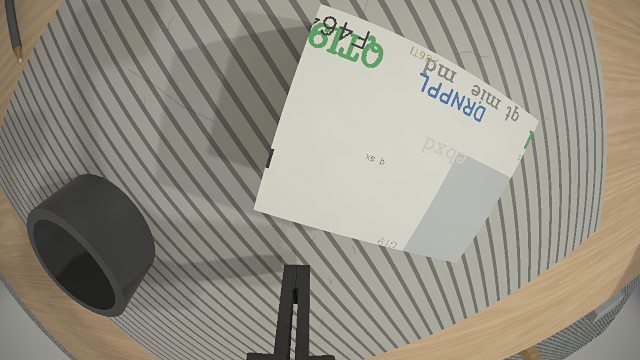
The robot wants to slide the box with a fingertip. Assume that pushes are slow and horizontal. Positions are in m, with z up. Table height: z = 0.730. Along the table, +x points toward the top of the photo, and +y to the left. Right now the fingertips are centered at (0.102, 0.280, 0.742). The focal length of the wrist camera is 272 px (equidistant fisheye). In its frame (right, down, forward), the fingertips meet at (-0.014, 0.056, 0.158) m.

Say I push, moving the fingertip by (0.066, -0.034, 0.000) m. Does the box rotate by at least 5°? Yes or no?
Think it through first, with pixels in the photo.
The push goes from (297, 272) to (363, 170).
In the photo, it goes mostly up.
The center of mass is at (393, 140). Projected to the push's height, it's at (386, 132).
The push's line passes through the center of mass.
Pushing up, through the center of mass, slides it with almost no turn.
Answer: No
